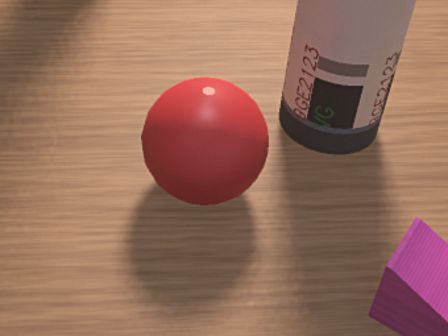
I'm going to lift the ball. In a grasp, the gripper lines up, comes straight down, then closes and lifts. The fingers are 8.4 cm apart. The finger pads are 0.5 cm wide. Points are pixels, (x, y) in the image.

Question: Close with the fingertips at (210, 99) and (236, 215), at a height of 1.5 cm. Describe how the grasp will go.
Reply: It's held firmly, and lifts cleanly.
